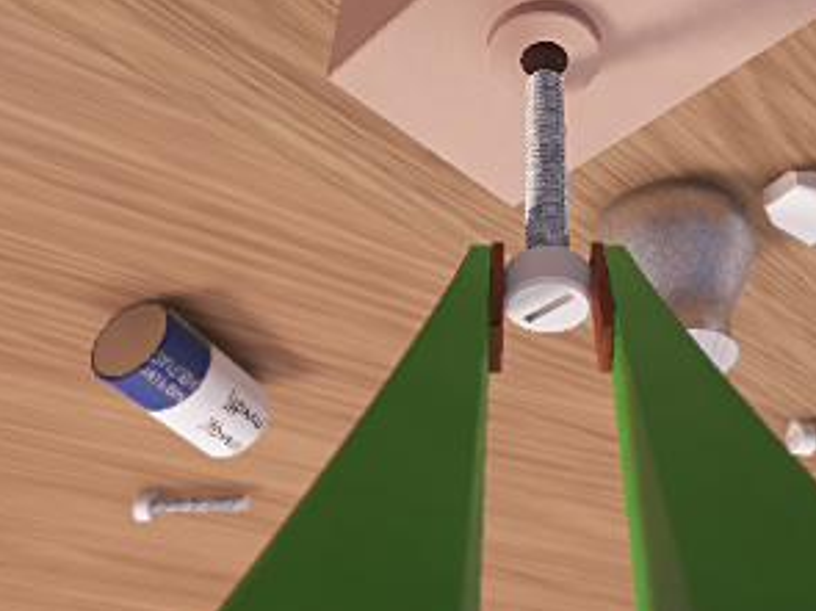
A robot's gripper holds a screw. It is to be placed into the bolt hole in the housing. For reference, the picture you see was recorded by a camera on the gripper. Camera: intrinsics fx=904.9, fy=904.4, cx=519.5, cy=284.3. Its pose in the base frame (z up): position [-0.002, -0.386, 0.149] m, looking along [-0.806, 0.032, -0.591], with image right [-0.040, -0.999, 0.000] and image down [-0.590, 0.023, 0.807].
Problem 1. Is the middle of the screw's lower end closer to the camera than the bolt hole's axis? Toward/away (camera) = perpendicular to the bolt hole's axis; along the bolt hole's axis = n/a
no

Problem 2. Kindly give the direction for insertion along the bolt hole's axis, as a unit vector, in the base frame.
[0.00, 0.00, -1.00]

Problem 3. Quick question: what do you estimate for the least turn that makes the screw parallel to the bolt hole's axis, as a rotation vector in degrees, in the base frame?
[0, -2, 0]

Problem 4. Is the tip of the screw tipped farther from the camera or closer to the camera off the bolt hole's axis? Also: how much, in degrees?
farther, 2°

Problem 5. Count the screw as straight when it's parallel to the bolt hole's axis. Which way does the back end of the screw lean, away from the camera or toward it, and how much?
Toward the camera, 2 degrees.

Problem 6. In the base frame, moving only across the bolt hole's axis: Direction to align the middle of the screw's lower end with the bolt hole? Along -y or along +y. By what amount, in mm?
0.0 mm
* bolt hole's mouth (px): (544, 60)
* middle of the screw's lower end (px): (545, 83)
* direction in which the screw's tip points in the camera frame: [0.01, -0.78, 0.62]
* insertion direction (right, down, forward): [0.00, -0.81, 0.59]
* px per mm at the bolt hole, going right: 6.5

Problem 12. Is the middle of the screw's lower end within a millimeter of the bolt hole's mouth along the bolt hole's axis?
yes
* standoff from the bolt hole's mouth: 0.3 mm
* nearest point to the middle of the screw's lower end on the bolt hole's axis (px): (544, 61)
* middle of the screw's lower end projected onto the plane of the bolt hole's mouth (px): (544, 82)
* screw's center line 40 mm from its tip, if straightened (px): (550, 290)
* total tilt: 2°
